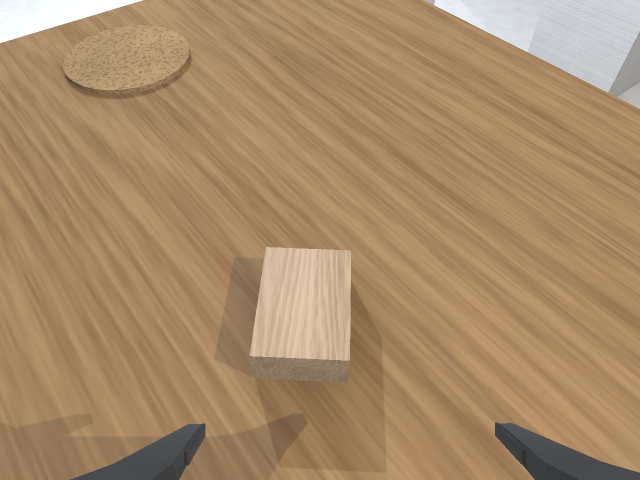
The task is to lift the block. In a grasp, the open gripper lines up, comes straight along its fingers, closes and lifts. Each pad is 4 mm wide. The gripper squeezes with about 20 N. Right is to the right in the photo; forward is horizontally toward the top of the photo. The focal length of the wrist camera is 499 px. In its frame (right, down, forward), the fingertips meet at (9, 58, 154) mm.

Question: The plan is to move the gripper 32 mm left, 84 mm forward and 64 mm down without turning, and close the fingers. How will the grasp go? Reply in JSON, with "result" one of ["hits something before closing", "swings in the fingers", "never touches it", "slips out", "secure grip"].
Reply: {"result": "secure grip"}

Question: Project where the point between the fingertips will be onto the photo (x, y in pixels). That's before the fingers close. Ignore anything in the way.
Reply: (276, 309)
